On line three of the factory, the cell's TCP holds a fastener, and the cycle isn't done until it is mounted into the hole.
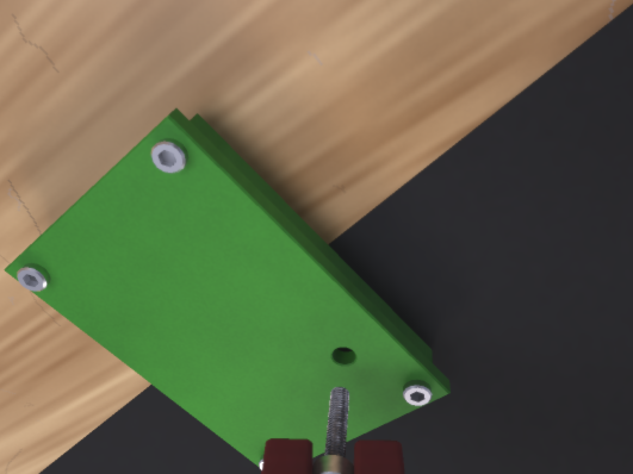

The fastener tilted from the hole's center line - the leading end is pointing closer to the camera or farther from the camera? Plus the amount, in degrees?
2 deg farther

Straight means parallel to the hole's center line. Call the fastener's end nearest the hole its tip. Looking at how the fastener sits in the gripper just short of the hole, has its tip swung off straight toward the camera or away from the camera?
Its tip has swung 2° away from the camera.

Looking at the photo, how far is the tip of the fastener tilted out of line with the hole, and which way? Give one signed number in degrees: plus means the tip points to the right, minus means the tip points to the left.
-2°

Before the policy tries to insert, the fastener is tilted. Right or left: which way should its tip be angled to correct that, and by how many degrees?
Right, 2 degrees

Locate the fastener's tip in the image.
(340,392)

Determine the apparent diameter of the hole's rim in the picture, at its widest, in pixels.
24

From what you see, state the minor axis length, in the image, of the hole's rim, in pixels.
17

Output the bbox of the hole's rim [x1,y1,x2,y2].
[332, 348, 355, 365]

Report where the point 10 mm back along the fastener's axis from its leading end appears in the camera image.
(336,433)

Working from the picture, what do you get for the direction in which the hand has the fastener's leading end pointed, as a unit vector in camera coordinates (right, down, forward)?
[0.07, -0.44, 0.89]

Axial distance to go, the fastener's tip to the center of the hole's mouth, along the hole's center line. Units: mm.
9.6 mm

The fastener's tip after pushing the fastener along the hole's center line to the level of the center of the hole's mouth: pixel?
(344,358)

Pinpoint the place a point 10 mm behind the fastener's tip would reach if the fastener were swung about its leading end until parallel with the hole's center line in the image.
(335,434)
